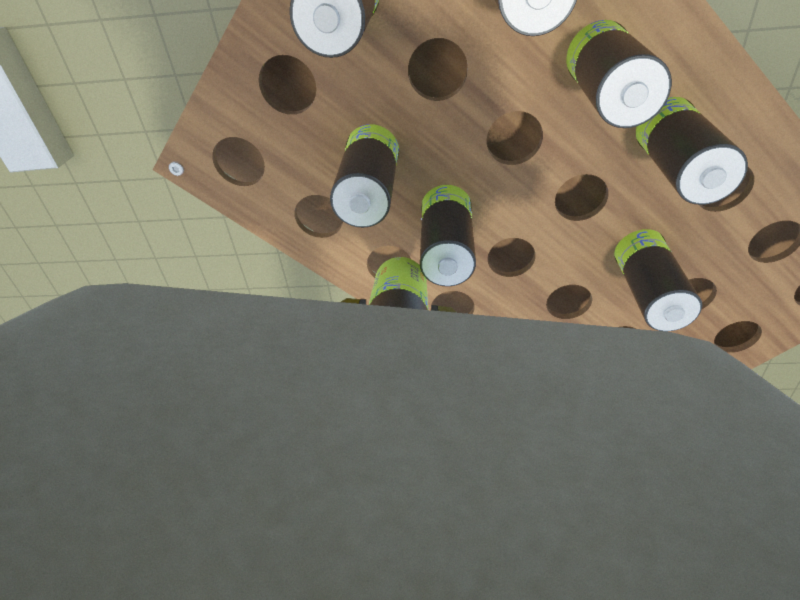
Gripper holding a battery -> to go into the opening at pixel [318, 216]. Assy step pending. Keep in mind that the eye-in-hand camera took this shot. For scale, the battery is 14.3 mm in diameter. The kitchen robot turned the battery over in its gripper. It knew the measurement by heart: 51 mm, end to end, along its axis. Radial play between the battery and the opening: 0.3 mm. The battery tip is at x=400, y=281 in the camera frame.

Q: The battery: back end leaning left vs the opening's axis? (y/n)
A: yes

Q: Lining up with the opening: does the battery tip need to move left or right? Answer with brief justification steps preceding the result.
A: Tip at x=400, y=281, opening at x=318, y=216
Gap along the axis ≈ 22.0 mm
Pushed straight in, it lands at x=404, y=238
Its miss has a component of 88.6 px right
Scale that way ≈ 3.26 px/mm
Offset = 88.6 / 3.26 = 27.2 mm
Final answer: left

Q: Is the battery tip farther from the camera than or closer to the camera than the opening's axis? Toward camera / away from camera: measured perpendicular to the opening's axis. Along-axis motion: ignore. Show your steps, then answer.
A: Tip at x=400, y=281, opening at x=318, y=216
Gap along the axis ≈ 22.0 mm
Pushed straight in, it lands at x=404, y=238
Its miss has a component of 2.2 px farther from the camera
Scale that way ≈ 2.77 px/mm
Offset = 2.2 / 2.77 = 0.8 mm
Final answer: farther

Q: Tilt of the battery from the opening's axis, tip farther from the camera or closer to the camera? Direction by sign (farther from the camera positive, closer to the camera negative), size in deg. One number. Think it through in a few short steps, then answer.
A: If it were straight, the battery would be seen about 37° from end-on
It's seen about 17° from end-on
Its back end leans 37 - 17 = 20° closer to the camera, so its tip points farther from the camera
Final answer: 20
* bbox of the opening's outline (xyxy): [294, 194, 343, 237]
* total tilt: 20°
